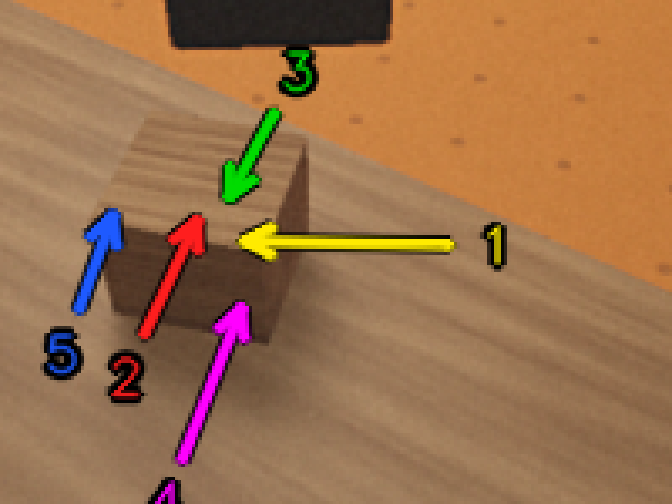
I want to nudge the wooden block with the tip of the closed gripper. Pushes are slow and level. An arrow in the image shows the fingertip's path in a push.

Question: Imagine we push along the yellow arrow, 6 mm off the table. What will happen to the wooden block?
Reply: It slides, and turns counterclockwise by about 15° (seen from above).
